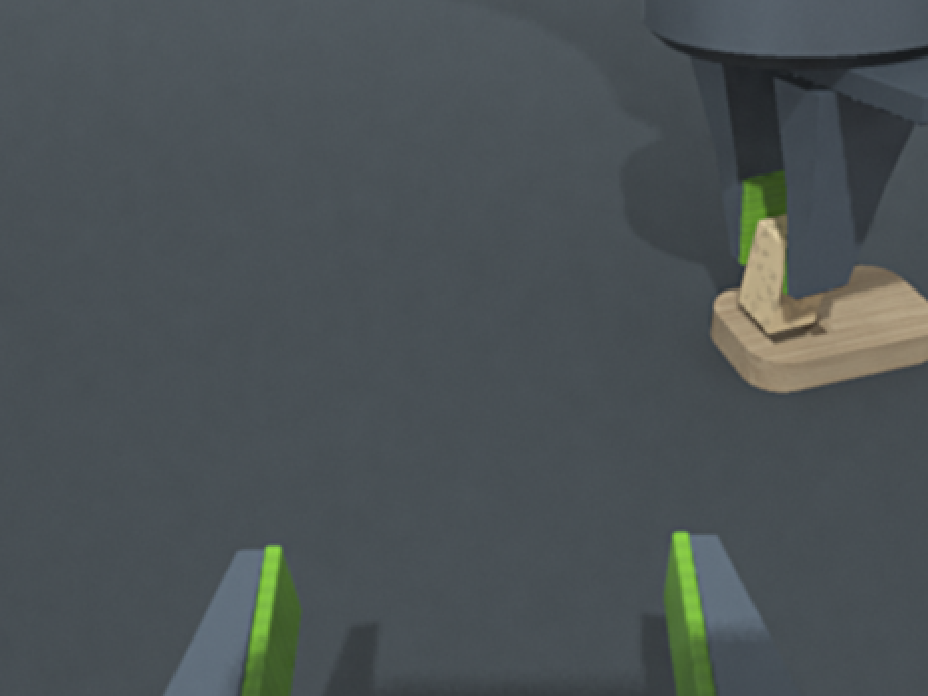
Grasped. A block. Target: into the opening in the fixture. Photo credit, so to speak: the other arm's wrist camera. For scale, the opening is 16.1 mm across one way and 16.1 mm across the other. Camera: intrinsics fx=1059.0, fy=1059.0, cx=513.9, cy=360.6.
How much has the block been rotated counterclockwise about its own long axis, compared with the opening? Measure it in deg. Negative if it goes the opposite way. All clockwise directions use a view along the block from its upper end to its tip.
5

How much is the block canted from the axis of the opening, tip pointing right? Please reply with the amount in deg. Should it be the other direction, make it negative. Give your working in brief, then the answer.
Tip at [775, 313]
10 mm back along its center line: [783, 284]
If it were straight, that would be at [780, 281]
The difference has a component of 3.4 px right
At about 3.93 px/mm, that's 3.4 / 3.93 = 0.9 mm
Its upper end leans asin(0.9 / 10) = 5° that way, so its tip points left
=> -5
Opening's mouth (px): [787, 319]
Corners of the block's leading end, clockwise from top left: [743, 304], [782, 294], [808, 323], [768, 333]
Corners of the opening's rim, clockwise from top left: [746, 308], [798, 298], [829, 329], [775, 341]
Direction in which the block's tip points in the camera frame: [-0.04, 0.73, 0.68]
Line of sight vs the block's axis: 52 degrees
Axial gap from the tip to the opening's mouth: 2.7 mm
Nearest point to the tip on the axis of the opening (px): [788, 310]
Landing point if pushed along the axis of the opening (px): [774, 321]
